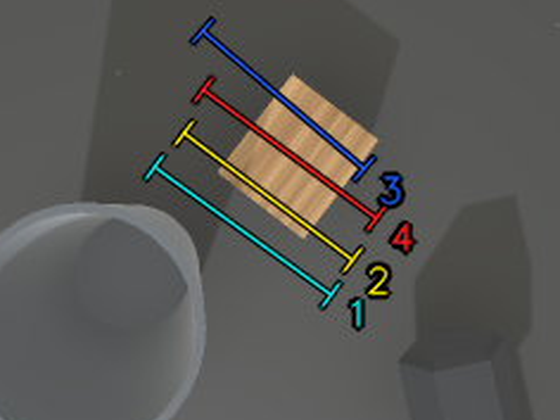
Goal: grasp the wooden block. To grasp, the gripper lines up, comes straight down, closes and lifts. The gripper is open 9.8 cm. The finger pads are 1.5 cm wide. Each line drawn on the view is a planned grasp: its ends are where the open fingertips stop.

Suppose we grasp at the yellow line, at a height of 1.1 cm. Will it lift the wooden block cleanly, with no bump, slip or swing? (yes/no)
yes
